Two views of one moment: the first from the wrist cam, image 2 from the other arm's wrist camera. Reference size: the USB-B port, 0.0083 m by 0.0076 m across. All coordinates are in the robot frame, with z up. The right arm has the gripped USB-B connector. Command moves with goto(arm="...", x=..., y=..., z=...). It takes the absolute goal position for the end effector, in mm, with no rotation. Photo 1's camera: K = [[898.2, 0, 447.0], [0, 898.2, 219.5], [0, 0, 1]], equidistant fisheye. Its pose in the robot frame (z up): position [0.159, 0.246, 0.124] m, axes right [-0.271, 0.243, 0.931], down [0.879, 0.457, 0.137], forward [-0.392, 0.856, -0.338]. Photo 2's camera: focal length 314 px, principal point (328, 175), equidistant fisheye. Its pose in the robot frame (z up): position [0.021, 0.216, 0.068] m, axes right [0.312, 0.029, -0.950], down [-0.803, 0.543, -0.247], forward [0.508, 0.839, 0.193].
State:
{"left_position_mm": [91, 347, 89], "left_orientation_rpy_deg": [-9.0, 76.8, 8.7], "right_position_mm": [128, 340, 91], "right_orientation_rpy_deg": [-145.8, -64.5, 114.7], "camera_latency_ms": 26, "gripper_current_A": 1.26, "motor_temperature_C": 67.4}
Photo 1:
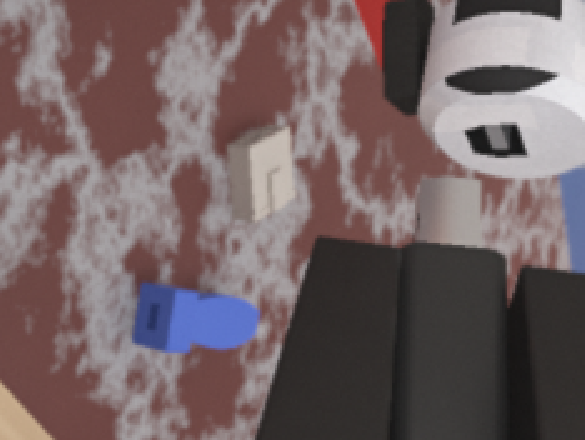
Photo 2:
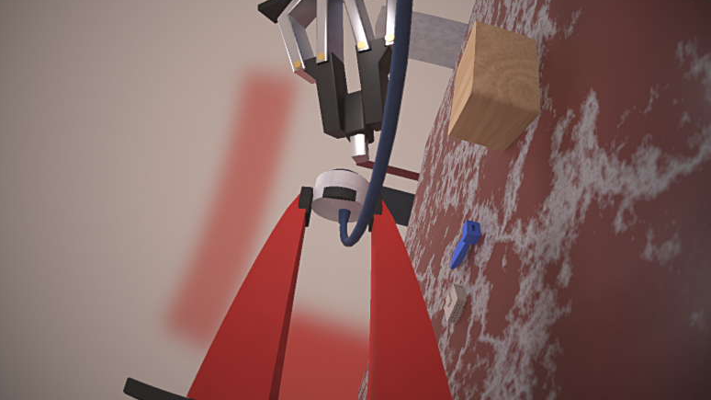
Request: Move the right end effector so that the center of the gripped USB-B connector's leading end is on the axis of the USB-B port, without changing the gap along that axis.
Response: goto(arm="right", x=127, y=345, z=95)
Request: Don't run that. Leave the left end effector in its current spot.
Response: goto(arm="left", x=91, y=347, z=89)
